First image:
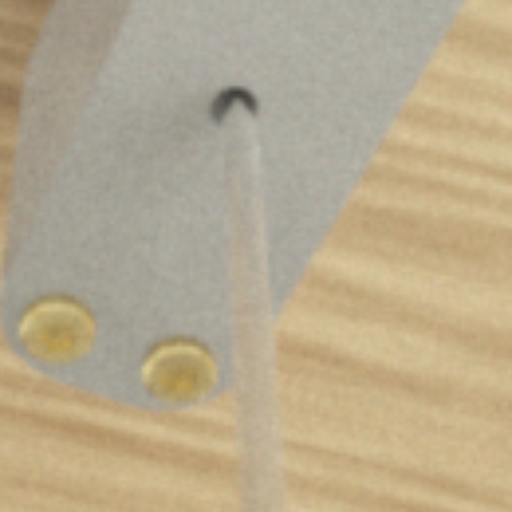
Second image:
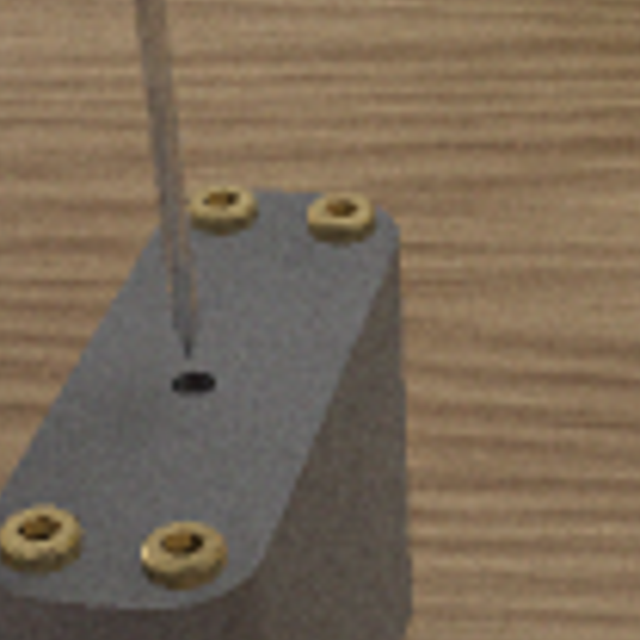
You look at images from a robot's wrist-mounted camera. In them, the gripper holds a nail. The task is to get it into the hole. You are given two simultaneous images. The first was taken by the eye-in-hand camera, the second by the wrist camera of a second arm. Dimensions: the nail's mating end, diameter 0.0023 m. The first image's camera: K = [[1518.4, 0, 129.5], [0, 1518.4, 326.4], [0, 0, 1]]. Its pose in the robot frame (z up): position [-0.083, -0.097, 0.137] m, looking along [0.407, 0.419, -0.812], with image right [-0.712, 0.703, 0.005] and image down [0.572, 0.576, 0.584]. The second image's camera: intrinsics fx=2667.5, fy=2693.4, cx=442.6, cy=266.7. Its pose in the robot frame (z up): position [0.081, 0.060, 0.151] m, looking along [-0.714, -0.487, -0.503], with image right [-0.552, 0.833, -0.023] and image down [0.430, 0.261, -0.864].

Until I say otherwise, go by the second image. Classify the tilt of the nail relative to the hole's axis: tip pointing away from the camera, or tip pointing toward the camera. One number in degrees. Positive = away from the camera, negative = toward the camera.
1.4
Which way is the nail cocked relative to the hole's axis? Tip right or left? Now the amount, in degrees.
Right, 1.6 degrees
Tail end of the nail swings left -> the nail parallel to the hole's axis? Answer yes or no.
No
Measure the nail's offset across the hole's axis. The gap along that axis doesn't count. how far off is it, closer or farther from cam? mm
farther, 1.3 mm
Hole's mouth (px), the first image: (234, 108)
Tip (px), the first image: (236, 100)
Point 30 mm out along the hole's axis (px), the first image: (267, 359)
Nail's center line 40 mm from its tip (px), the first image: (262, 488)
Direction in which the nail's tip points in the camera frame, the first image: [0.02, -0.60, 0.80]
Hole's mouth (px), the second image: (193, 383)
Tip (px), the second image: (190, 359)
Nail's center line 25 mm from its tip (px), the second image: (157, 72)
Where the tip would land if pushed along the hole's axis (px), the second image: (191, 374)
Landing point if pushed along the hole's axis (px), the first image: (235, 92)
